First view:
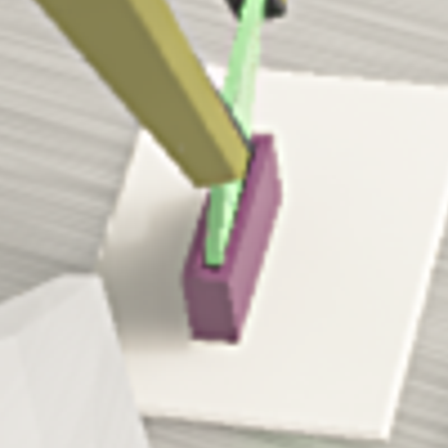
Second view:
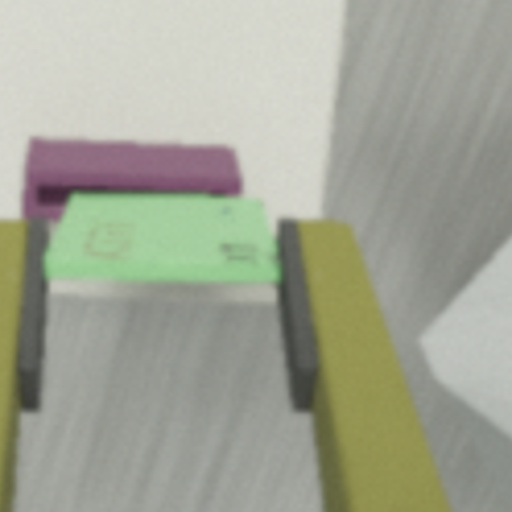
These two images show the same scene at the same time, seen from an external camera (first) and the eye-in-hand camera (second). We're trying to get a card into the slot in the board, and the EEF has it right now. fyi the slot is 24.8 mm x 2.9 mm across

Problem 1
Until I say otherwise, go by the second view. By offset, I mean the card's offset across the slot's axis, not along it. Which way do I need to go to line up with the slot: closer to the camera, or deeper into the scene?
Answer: Deeper into the scene.
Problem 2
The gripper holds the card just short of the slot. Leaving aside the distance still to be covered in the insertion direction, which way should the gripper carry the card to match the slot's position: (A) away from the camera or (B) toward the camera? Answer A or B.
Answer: A
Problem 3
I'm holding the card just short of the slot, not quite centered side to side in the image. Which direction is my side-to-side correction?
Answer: Leftward.
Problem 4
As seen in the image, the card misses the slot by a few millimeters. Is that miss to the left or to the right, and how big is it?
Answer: To the right, 4.6 mm
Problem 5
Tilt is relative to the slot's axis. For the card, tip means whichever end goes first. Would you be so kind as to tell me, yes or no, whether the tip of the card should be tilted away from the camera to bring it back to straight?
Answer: No
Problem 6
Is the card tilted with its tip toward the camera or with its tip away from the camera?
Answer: It's tilted 9° with its tip away from the camera.
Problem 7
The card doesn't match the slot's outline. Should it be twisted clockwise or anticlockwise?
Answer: clockwise
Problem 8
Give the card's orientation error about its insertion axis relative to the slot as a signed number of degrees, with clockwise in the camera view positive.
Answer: -3°
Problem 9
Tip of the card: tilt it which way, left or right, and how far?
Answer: 3° to the left
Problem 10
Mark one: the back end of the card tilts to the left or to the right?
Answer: left
